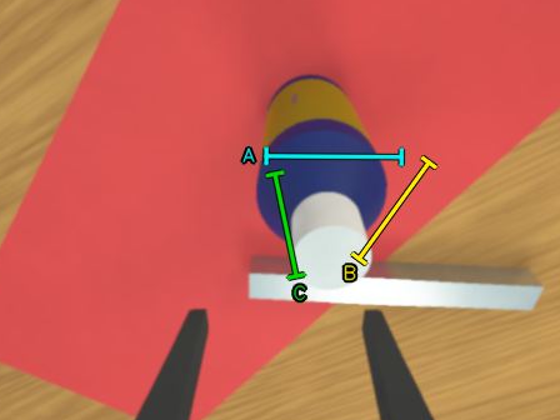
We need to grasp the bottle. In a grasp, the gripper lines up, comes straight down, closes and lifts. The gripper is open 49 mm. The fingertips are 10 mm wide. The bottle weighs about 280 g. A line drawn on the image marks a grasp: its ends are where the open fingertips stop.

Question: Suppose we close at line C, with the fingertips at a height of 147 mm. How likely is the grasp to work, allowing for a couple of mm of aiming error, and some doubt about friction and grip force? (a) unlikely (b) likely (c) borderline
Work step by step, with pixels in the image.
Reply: Open fingertips: (274, 174) and (296, 276)
Way in: clear.
The fingers overlap it by 25 mm from their tips.
They meet a corner or a slope.
That's too steep for friction to hold.
Answer: a
